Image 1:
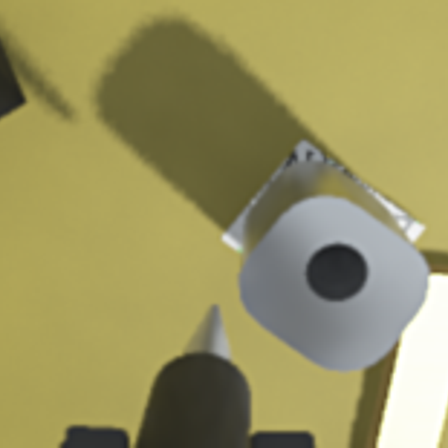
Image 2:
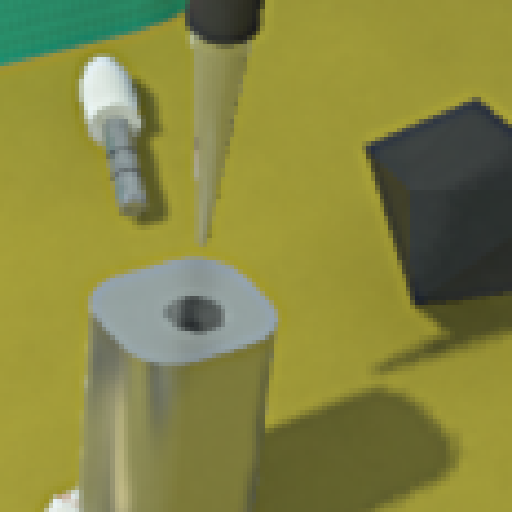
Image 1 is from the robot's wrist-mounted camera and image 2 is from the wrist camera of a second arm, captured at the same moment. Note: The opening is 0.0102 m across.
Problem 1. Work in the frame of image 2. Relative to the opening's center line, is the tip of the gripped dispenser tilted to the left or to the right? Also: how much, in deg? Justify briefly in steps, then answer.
Tip at (201, 242)
30 mm back along its center line: (216, 93)
If it were straight, that would be at (216, 93)
The difference has a component of 0.0 px to the left
At about 6.04 px/mm, that's 0.0 / 6.04 = 0.0 mm
Its tail end leans asin(0.0 / 30) = 0° that way
=> 0 deg

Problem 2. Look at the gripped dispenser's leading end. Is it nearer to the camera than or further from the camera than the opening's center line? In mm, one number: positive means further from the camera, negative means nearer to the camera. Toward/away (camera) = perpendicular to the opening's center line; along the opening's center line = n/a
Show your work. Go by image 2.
Image 2: tip at (201, 242), opening at (196, 314)
Image 1: tip at (214, 309), opening at (337, 272)
Let g be the gap along the axis, d the offset away from image 2's camera, and s the offset to the right in image 2
s ≈ -0.2 mm
In image 2 it looks 12.4 mm out along the axis: 0.81 g + 0.59 d = 12.4
In image 1 it looks -20.8 mm across the axis (right is positive): -1.0 d - 0.01 s = -20.8
Solving: g = 0.2 mm, d = 20.8 mm
=> 20.8

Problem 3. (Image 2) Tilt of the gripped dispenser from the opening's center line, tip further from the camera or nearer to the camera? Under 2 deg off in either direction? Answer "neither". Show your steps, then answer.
Tip at (201, 242)
30 mm back along its center line: (216, 93)
If it were straight, that would be at (216, 93)
The difference has a component of 0.0 px nearer to the camera
At about 3.04 px/mm, that's 0.0 / 3.04 = 0.0 mm
Its tail end leans asin(0.0 / 30) = 0° that way
=> neither
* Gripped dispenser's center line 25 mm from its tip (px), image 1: (207, 354)
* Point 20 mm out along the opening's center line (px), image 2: (206, 213)
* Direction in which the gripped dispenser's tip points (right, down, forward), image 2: [-0.09, 0.82, 0.56]
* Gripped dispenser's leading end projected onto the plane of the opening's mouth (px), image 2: (201, 243)
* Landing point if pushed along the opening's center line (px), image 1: (214, 309)

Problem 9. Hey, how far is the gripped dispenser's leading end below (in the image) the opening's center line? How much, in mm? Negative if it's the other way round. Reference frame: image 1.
6.3

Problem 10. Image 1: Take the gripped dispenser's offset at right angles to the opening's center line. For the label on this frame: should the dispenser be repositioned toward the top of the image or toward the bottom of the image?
Top
